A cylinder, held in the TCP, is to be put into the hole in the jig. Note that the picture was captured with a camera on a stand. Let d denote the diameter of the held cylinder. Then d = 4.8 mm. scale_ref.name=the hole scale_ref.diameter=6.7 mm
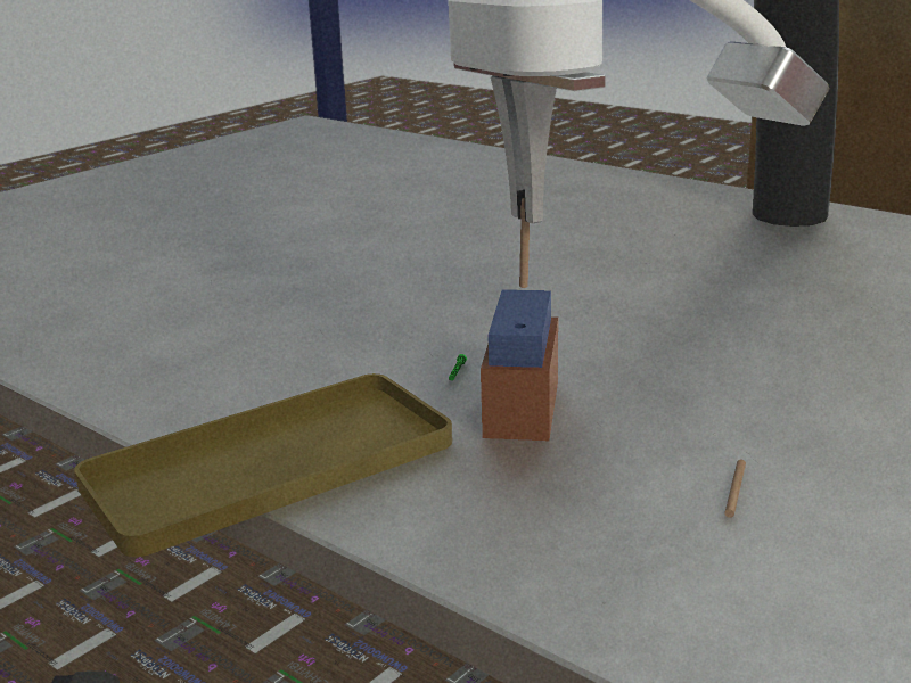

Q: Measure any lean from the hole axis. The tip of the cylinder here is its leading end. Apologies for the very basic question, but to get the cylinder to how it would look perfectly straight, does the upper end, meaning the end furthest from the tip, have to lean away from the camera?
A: Yes
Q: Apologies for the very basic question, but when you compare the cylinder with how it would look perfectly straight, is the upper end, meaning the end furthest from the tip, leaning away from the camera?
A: No
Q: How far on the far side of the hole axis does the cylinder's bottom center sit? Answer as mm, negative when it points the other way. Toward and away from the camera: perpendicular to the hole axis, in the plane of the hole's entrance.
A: -2.4
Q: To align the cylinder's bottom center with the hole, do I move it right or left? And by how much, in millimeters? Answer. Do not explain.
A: 2.3 mm left
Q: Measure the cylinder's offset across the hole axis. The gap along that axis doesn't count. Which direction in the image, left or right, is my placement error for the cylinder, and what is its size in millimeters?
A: Right, 2.3 mm
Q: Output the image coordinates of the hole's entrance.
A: (520, 326)
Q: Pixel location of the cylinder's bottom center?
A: (523, 285)
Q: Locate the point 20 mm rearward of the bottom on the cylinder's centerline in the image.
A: (524, 253)
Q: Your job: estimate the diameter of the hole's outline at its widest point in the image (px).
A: 12
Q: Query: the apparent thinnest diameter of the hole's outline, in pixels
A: 5
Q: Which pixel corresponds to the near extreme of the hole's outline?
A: (520, 328)
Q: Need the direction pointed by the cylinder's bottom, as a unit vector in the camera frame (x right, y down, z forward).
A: [0.01, 0.85, 0.52]
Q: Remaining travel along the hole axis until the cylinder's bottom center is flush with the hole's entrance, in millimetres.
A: 25.4 mm
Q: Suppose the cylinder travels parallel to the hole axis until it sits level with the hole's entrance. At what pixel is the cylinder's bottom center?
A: (524, 327)
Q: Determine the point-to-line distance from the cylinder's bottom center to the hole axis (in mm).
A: 3.3
